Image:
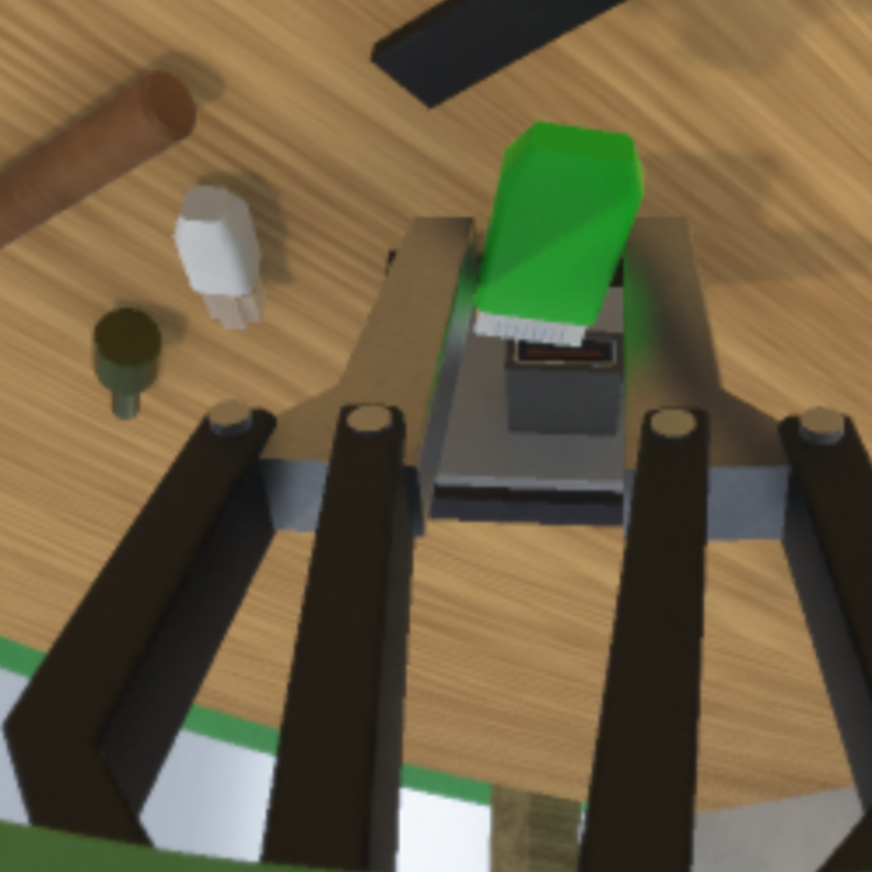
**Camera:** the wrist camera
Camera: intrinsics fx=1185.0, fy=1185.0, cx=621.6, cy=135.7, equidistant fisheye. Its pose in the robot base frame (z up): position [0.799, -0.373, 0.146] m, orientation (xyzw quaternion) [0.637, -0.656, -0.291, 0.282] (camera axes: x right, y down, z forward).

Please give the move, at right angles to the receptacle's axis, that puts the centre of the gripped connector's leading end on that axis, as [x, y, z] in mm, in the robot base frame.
[-0.5, -5.7, -9.1]
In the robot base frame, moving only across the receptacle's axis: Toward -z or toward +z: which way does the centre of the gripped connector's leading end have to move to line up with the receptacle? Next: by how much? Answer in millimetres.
9.1 mm -z
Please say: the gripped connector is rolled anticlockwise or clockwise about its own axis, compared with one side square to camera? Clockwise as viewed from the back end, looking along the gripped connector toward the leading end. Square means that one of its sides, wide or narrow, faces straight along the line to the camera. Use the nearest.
Anticlockwise
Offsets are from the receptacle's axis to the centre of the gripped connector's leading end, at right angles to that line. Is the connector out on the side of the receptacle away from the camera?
No
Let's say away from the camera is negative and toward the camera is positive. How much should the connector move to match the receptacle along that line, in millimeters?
-8.9 mm
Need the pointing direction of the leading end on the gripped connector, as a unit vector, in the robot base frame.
[-0.97, 0.25, 0.00]
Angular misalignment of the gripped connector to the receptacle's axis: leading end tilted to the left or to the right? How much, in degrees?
9° left
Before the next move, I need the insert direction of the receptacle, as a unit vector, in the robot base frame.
[-1.00, 0.09, 0.00]
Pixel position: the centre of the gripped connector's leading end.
[527, 329]
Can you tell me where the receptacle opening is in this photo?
[565, 350]
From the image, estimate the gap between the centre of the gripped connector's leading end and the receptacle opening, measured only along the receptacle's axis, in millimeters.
20.4
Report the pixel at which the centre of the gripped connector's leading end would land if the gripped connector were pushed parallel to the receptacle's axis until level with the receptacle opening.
[528, 395]
